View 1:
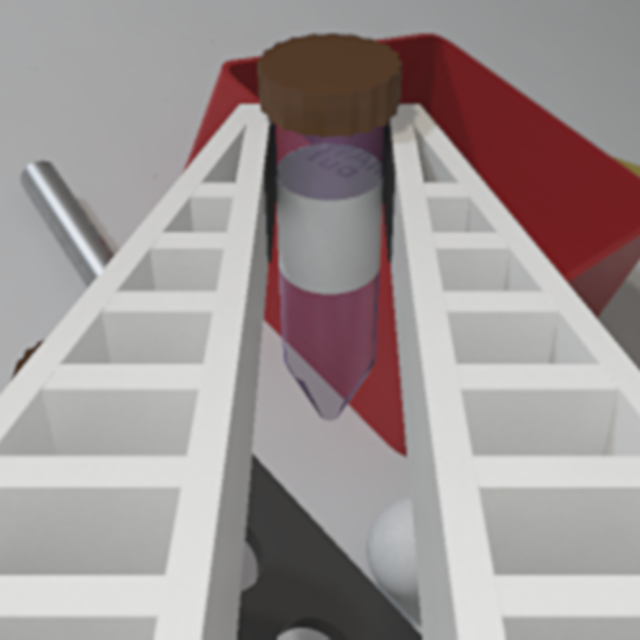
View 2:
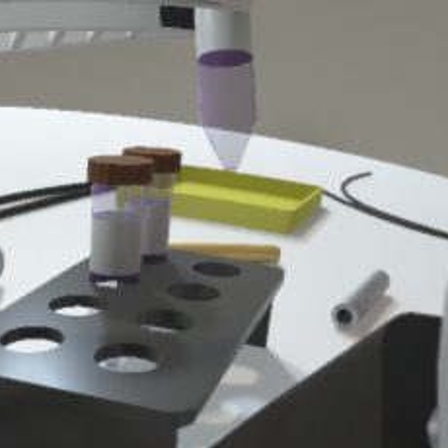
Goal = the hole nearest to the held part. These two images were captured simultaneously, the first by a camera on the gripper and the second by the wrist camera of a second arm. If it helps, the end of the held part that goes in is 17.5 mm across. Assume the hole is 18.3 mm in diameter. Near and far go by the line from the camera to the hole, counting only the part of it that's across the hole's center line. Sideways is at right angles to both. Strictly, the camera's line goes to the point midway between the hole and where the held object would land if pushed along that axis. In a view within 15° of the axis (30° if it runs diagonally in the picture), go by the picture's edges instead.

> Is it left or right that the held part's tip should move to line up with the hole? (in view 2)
left

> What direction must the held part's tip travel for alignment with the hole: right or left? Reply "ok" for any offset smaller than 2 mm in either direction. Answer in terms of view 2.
left

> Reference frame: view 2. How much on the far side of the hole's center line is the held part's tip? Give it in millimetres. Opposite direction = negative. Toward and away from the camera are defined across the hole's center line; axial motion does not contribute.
-4.4

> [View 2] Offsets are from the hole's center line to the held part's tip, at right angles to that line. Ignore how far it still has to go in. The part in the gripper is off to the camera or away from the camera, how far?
To the camera, 4.4 mm.

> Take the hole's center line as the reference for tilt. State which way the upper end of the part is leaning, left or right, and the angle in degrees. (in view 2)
Left, 9 degrees

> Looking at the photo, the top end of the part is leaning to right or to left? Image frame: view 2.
left

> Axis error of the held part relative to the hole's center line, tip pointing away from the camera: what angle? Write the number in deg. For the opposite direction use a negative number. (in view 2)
-20

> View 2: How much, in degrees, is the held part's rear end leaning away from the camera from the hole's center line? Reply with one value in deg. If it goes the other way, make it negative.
20

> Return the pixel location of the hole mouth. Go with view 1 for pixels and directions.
(223, 552)

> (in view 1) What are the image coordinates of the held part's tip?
(329, 412)

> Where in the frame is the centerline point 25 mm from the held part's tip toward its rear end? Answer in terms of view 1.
(329, 315)

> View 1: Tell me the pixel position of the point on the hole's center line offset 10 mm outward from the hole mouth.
(238, 525)

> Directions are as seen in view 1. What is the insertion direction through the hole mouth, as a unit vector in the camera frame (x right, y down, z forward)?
[-0.36, 0.78, 0.51]

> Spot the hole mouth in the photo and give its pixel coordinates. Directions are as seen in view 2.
(193, 291)

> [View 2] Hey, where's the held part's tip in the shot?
(230, 169)

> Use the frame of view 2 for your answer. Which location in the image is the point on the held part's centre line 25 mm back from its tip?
(226, 94)

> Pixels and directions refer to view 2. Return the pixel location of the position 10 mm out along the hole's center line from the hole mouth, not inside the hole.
(196, 263)

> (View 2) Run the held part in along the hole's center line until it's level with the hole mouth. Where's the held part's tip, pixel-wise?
(216, 298)

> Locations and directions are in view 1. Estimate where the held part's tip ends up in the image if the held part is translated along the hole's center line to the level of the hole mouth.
(257, 540)
